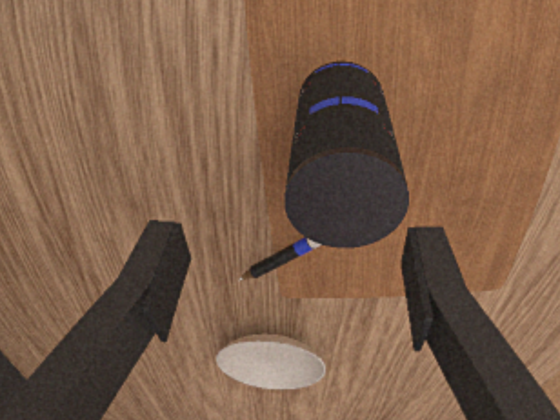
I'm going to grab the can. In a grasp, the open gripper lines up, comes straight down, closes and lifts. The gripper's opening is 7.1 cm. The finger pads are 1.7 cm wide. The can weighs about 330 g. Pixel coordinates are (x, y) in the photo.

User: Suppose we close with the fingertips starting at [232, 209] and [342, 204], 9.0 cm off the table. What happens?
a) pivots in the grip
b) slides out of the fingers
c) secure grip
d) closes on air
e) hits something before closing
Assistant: e
